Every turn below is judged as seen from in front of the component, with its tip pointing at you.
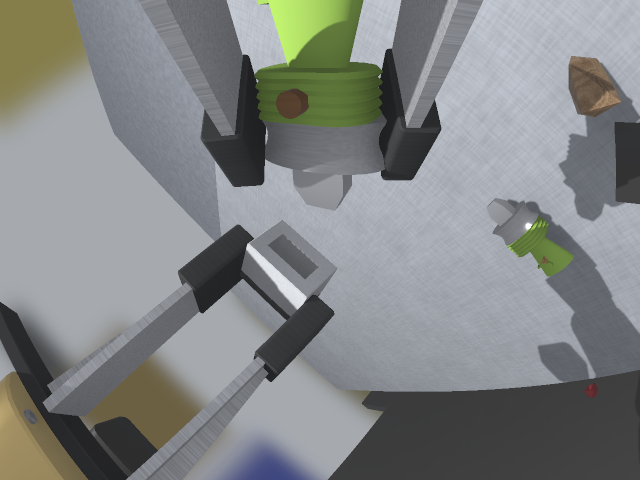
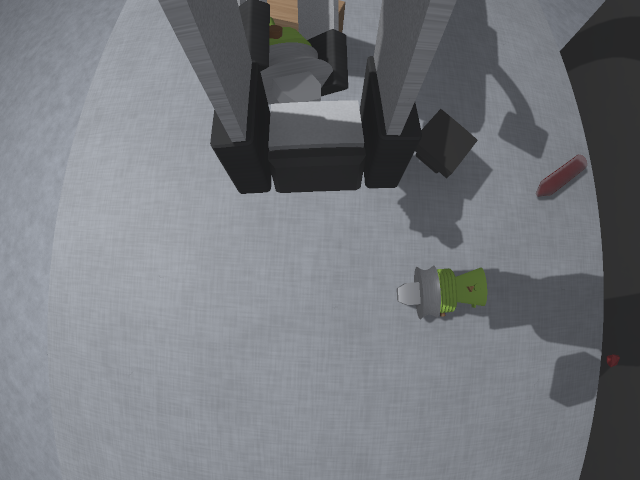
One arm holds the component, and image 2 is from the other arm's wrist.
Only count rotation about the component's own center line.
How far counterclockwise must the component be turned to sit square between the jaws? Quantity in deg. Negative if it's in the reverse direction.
-26.8
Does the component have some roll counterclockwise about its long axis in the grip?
Yes
